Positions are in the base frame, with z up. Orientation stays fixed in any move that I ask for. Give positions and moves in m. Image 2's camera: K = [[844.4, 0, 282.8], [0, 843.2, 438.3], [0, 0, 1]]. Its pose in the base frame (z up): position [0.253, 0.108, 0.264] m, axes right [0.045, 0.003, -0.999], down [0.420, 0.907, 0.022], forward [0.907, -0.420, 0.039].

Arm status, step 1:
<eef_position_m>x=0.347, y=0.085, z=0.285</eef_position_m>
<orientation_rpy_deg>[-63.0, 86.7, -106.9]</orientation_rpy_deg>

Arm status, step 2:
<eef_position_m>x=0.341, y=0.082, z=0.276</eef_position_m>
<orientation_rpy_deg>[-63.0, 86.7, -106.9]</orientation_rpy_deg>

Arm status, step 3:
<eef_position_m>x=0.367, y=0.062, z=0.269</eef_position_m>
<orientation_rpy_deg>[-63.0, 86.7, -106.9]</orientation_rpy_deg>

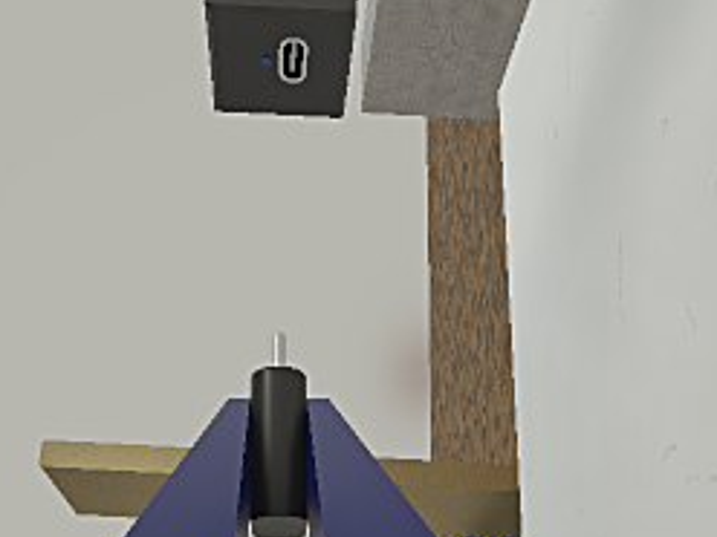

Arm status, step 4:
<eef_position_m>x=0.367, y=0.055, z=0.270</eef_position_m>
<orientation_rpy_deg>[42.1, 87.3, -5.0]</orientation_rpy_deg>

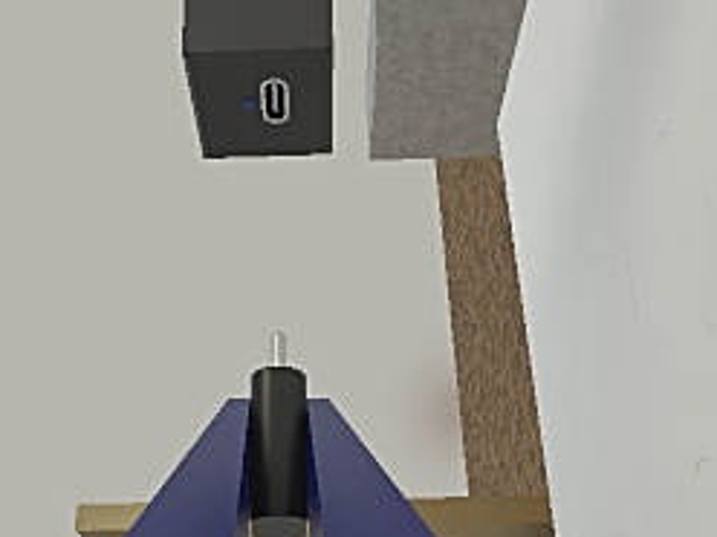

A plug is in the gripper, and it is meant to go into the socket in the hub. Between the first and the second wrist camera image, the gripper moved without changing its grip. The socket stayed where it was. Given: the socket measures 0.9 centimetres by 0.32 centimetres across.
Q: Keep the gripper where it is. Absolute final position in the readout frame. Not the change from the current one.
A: x=0.367, y=0.055, z=0.270

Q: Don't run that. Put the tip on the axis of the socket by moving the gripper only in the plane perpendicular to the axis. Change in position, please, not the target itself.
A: x=-0.003, y=0.000, z=0.000
